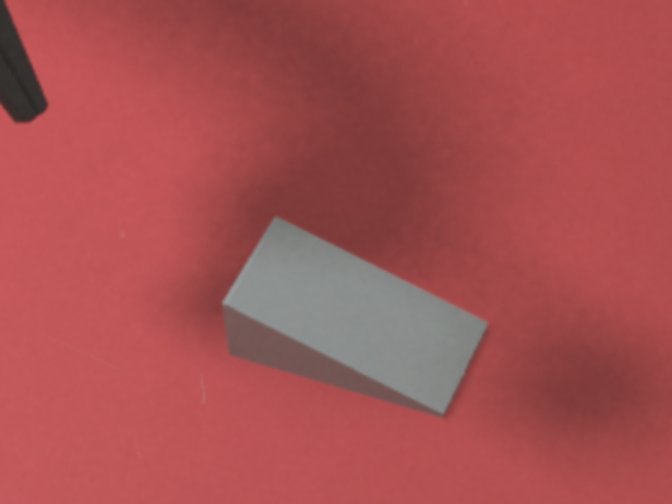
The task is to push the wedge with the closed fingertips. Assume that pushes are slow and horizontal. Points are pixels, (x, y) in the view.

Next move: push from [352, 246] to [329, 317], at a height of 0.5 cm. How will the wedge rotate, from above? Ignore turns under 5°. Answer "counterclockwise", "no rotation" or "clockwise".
no rotation
